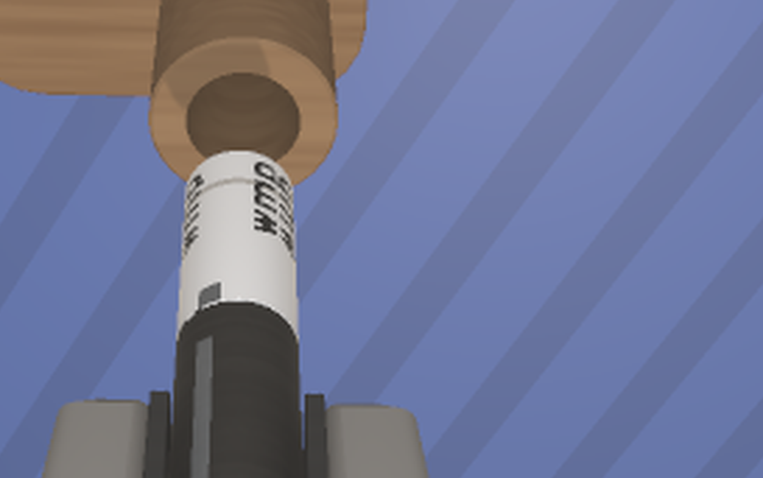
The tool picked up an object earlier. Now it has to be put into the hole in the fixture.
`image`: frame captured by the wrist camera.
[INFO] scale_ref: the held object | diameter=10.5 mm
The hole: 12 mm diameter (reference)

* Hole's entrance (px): (243, 121)
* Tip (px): (239, 193)
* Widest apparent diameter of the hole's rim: 115 px
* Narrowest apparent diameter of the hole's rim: 97 px
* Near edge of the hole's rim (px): (243, 72)
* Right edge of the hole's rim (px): (300, 122)
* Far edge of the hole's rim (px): (242, 170)
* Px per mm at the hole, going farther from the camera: 8.2
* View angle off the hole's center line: 35°
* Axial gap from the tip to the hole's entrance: 10.7 mm
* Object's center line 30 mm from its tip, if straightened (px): (235, 437)
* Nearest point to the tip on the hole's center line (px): (242, 188)
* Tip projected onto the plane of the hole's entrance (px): (240, 126)

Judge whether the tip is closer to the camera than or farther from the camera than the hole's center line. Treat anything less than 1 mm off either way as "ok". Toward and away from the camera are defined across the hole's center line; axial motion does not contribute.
ok

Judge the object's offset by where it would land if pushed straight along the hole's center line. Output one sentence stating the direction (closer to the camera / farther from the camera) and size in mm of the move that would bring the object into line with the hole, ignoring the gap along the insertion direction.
Move it 0.6 mm closer to the camera.
